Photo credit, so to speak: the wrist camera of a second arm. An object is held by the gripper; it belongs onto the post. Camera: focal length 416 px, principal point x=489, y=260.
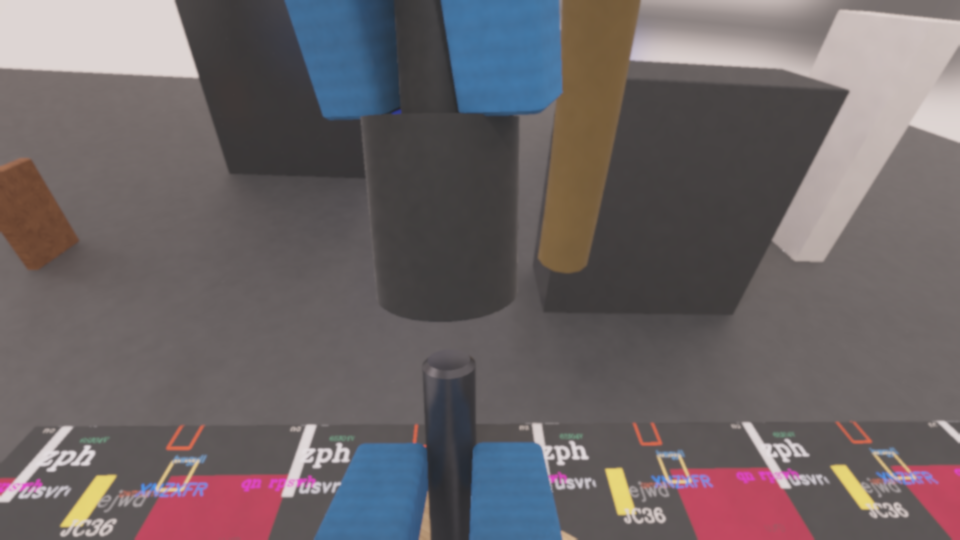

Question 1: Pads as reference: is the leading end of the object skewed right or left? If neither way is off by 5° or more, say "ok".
ok
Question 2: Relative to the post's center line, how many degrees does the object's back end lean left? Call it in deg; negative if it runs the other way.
1
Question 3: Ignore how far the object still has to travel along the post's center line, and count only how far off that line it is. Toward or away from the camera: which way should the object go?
Toward the camera
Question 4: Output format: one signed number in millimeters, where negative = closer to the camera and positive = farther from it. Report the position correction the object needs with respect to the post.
-4
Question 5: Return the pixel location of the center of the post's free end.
x=448, y=359
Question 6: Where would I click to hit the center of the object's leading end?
x=448, y=293
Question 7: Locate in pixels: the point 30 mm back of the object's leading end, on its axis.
x=439, y=55
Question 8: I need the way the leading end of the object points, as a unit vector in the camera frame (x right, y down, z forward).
[0.01, 0.96, 0.29]
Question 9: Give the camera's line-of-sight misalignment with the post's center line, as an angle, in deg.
61°
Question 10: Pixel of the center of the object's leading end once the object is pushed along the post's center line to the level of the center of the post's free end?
x=449, y=345
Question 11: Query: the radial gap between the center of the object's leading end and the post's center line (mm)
4 mm
